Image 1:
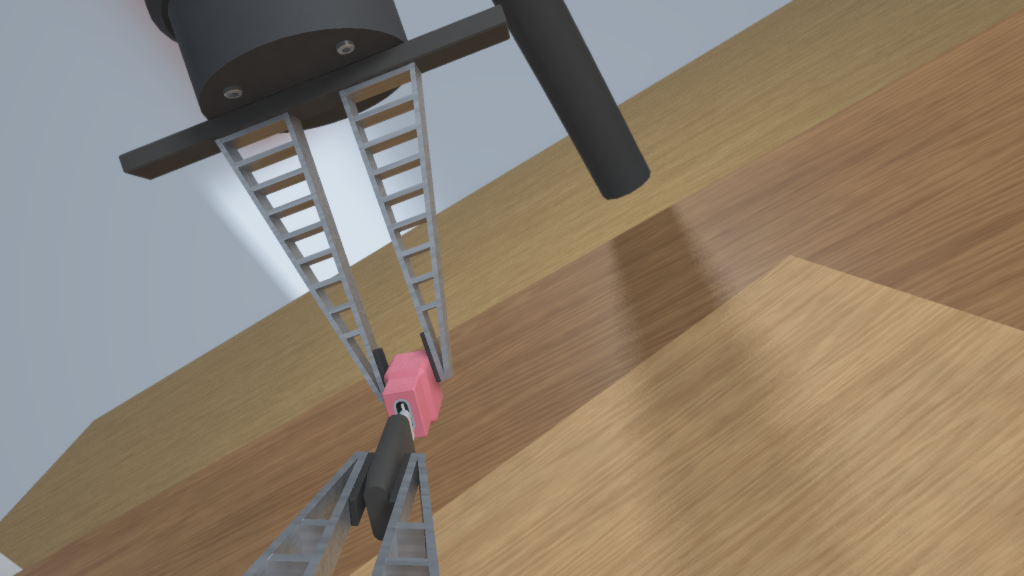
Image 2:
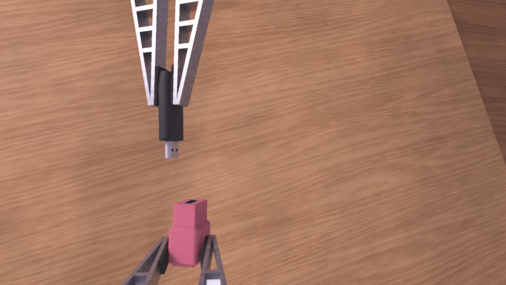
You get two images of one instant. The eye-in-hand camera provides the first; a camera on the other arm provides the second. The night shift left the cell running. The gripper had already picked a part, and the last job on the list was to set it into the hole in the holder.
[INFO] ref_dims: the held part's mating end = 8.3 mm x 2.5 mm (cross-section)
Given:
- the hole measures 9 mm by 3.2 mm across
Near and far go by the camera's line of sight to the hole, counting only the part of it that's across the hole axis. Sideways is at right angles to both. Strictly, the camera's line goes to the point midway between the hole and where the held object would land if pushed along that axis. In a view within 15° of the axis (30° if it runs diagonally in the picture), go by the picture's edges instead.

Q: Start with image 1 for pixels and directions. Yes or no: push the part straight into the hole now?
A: No. Roll the part 3 deg anticlockwise, as seen from its tail end. Shift the part 1.4 mm to the left and 9.0 mm away from the viewer. Then push it straight in.
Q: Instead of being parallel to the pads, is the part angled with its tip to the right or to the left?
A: left
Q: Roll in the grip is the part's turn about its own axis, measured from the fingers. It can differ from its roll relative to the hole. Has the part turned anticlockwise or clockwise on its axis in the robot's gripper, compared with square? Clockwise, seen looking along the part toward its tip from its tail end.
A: anticlockwise
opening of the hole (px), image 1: [404, 415]
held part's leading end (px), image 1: [407, 424]
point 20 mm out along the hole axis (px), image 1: [388, 458]
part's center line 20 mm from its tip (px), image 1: [392, 473]
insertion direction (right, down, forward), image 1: [0.02, -0.32, 0.95]
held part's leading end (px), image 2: [171, 158]
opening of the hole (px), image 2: [191, 201]
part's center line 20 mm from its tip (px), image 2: [171, 108]
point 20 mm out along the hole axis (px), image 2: [192, 153]
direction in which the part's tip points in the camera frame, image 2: [0.01, 1.00, -0.02]
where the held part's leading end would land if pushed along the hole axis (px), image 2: [170, 203]
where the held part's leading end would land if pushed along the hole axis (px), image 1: [419, 389]
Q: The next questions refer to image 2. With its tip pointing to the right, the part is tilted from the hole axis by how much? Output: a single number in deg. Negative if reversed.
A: 2
